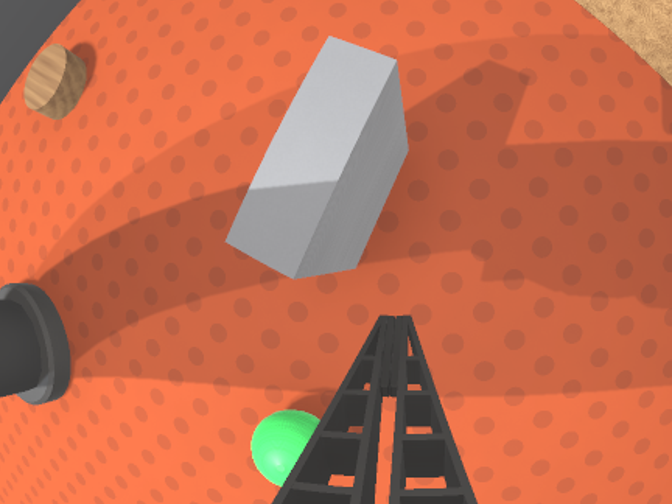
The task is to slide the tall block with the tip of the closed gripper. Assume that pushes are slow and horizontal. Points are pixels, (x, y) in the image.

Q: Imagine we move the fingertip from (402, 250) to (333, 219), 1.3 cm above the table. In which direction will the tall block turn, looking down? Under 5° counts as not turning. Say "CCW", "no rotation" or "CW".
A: CW
